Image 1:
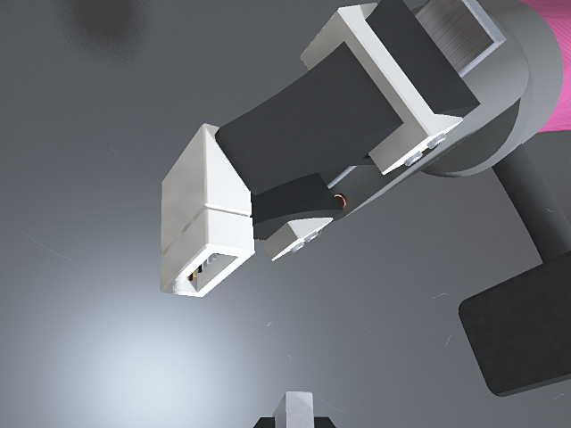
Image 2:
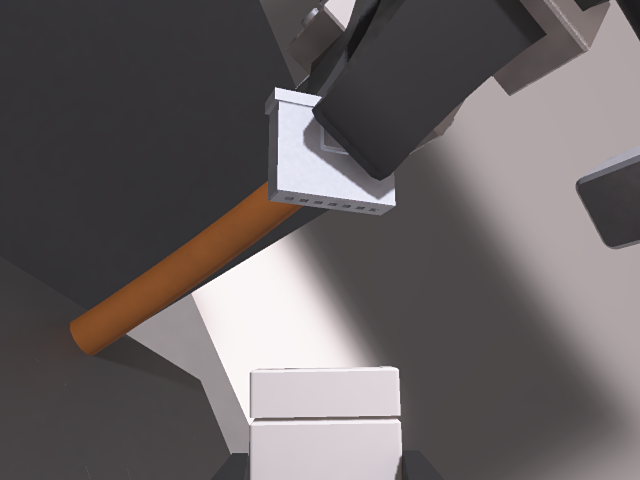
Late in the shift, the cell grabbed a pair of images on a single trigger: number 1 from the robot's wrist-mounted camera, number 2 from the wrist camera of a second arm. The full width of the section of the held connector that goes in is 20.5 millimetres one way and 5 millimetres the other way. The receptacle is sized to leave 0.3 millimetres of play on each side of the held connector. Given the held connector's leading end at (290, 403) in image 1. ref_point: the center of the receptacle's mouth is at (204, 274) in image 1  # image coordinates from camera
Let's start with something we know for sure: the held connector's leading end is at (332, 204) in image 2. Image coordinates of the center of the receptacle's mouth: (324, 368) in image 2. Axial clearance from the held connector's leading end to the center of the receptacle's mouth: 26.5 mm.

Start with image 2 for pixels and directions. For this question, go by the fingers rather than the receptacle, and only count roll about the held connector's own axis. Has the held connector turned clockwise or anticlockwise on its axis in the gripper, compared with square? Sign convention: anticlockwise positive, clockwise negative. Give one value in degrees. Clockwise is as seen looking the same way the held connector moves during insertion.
-9
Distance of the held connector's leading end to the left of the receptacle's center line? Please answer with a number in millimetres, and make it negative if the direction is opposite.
-1.9
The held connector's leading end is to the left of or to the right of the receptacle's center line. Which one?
Right
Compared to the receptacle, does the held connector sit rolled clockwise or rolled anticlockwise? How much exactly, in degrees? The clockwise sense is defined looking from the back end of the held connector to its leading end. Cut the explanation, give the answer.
23° anticlockwise
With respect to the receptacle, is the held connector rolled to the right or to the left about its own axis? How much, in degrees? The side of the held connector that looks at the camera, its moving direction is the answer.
23° right
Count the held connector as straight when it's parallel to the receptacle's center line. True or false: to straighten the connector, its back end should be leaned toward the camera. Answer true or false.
true
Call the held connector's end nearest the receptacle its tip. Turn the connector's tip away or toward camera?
away
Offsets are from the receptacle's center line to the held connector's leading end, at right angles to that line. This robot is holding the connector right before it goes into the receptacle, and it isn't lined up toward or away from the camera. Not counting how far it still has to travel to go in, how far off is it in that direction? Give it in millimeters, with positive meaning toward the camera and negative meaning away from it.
+17.2 mm
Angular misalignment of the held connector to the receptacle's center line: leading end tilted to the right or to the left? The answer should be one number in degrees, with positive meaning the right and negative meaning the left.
-1
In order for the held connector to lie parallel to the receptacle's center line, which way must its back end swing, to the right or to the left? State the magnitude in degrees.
1° left
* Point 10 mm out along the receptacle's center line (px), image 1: (205, 320)
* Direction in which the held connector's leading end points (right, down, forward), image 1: [-0.02, -0.85, 0.53]
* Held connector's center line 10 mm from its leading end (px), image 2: (331, 147)
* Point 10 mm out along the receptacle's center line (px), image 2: (323, 313)
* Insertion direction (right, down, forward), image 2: [0.02, 0.98, -0.18]
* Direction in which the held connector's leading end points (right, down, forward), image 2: [0.00, 0.96, -0.27]
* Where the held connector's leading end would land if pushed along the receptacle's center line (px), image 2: (335, 371)
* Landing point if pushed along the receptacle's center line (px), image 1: (278, 280)
